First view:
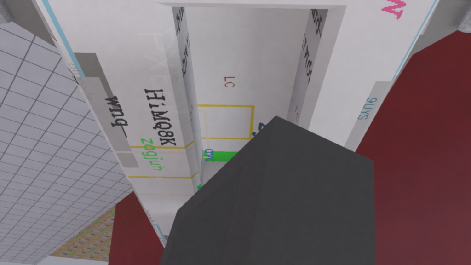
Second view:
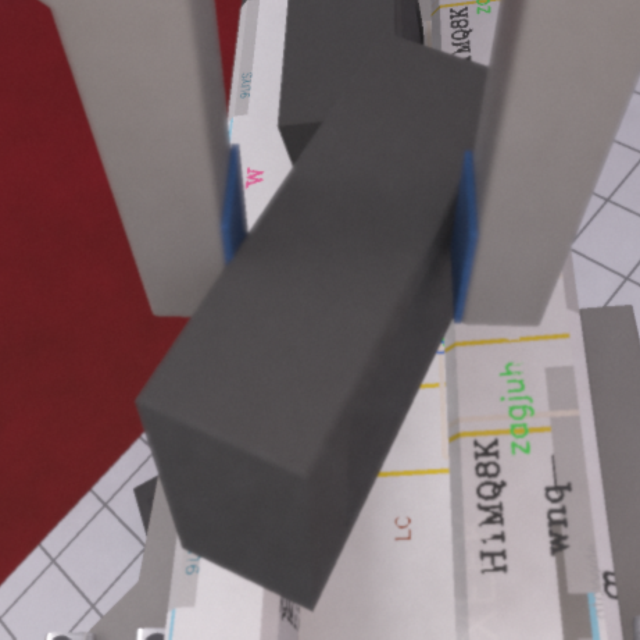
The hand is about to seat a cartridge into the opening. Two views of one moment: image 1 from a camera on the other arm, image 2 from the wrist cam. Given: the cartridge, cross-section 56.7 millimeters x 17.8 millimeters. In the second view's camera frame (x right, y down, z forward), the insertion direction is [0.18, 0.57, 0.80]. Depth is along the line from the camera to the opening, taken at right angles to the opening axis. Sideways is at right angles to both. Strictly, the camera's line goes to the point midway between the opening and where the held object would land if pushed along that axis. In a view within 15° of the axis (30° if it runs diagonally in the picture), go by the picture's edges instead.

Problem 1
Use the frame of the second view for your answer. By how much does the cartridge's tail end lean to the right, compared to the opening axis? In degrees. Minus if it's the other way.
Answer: 12

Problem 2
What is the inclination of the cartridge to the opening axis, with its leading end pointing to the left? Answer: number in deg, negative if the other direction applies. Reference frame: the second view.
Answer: 12

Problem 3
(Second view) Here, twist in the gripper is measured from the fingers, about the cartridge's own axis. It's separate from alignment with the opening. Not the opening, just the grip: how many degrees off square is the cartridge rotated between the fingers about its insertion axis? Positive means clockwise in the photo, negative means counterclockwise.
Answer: 24°

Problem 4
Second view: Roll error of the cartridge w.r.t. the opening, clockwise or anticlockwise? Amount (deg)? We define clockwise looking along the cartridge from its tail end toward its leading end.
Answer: 24° clockwise

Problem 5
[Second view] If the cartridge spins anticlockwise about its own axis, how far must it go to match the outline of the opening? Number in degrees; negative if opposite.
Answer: 24

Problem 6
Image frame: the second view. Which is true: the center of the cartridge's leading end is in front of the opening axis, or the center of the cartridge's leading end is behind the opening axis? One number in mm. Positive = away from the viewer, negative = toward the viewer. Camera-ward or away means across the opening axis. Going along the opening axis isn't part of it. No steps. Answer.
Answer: 6.9

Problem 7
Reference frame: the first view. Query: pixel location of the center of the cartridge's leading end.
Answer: (247, 191)

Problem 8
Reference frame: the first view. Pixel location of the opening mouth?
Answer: (243, 139)

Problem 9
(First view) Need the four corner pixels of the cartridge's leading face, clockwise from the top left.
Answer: (177, 209), (276, 113), (373, 159), (233, 229)

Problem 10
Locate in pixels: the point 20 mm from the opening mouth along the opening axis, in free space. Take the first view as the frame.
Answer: (244, 227)

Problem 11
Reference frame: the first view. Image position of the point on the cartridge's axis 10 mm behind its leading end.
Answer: (237, 236)

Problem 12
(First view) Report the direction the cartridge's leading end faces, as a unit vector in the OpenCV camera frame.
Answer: [0.22, -0.81, 0.55]

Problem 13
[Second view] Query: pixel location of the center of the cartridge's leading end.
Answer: (346, 391)

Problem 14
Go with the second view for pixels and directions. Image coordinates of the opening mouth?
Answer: (364, 466)

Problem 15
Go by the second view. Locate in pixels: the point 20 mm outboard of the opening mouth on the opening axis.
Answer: (336, 404)

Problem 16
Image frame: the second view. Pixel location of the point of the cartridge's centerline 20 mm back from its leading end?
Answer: (349, 310)

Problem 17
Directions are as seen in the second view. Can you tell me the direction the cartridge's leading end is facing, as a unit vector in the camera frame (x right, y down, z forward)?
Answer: [-0.03, 0.61, 0.79]

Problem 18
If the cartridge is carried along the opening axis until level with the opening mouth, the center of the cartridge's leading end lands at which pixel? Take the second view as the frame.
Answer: (358, 419)

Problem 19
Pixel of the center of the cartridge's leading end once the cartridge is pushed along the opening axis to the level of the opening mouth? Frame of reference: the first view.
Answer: (247, 156)

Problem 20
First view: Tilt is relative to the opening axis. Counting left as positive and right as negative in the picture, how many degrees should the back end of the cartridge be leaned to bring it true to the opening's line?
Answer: -12°
